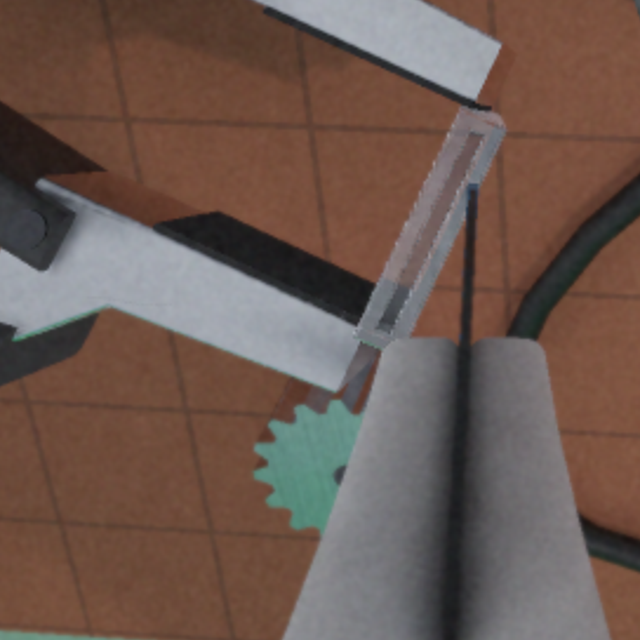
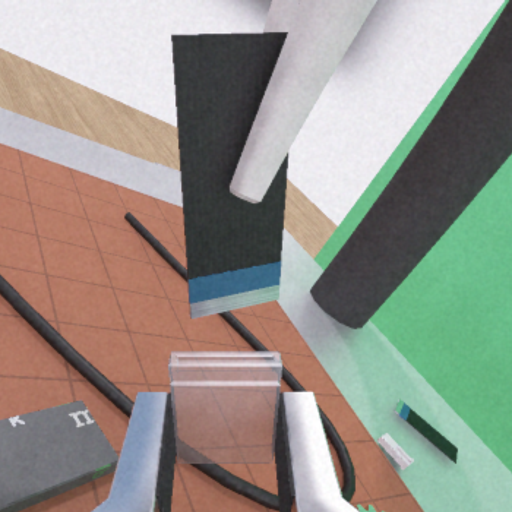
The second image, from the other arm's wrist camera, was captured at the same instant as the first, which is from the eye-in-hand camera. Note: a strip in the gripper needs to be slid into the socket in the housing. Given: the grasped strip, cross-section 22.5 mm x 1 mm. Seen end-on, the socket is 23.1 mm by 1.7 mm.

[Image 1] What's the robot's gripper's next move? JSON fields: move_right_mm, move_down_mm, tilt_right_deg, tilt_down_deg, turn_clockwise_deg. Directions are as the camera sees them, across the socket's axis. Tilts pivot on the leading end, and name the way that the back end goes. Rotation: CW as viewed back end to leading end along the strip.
{"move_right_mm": -4.0, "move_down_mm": -4.6, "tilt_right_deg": 0, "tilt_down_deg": 1, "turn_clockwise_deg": 22}
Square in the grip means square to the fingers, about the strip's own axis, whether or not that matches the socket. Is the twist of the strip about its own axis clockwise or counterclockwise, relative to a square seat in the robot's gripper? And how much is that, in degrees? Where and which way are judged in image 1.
0°
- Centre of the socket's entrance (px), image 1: (430, 232)
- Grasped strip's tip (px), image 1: (467, 293)
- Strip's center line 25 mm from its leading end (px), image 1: (464, 355)
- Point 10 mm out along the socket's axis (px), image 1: (426, 247)
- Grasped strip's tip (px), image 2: (235, 307)
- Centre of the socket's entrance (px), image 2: (225, 357)
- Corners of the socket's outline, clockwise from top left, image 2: (177, 355), (273, 355), (273, 359), (176, 359)
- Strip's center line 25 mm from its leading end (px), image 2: (236, 201)
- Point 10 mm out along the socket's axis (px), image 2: (225, 322)
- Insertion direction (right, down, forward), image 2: [0.00, 0.81, 0.59]
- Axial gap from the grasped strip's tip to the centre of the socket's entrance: 10.6 mm
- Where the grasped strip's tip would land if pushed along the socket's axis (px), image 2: (235, 344)
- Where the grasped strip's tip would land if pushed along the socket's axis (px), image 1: (467, 273)
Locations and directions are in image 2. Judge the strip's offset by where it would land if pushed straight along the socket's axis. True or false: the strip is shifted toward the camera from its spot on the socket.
False
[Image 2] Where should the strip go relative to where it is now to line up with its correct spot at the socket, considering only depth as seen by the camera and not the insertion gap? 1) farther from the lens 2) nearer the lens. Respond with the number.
2
